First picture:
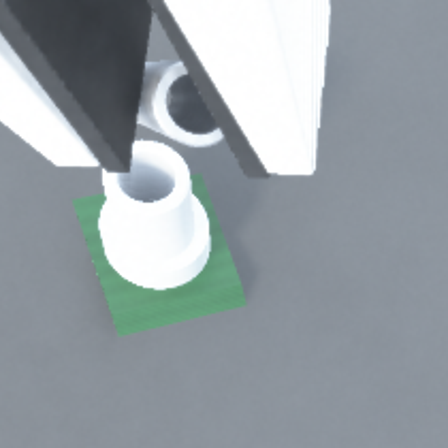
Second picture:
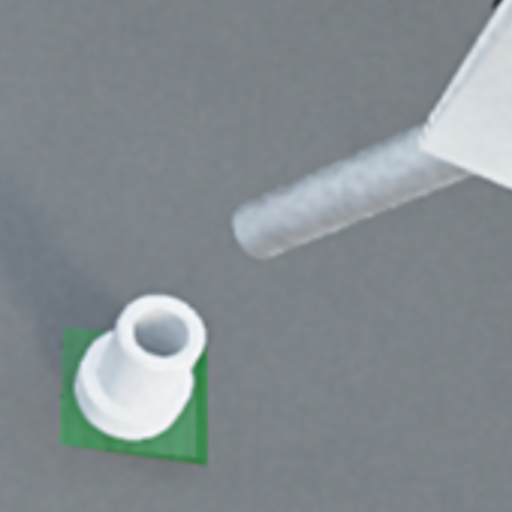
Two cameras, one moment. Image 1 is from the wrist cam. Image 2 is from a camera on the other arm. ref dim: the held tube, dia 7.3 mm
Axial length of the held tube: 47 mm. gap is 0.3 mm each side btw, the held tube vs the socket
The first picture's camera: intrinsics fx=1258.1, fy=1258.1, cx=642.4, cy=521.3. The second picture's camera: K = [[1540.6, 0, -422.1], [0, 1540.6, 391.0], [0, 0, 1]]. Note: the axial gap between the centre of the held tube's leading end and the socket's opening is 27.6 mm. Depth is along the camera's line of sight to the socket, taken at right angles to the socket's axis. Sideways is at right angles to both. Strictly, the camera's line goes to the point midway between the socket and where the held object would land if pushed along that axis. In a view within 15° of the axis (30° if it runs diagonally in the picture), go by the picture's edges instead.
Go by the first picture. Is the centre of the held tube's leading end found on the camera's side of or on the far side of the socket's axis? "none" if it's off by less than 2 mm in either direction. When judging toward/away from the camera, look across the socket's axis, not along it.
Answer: camera's side
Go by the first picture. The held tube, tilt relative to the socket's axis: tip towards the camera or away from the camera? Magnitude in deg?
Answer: away, 33°
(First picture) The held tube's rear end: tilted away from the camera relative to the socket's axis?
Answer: no
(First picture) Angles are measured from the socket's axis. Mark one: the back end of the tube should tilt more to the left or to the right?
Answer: left
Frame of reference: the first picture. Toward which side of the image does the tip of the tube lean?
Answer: Left
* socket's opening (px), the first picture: (146, 175)
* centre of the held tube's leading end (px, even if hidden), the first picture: (148, 94)
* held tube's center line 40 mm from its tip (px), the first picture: (187, 102)
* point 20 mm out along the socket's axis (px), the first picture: (133, 96)
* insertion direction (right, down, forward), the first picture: [-0.28, 0.24, 0.93]
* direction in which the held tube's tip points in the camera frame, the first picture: [-0.42, -0.31, 0.85]
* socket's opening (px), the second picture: (161, 331)
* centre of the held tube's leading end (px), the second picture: (254, 231)
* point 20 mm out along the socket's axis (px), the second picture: (199, 264)
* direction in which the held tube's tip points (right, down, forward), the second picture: [-0.45, 0.26, 0.85]
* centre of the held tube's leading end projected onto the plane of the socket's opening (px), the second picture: (195, 327)
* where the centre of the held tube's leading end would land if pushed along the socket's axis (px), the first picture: (164, 203)
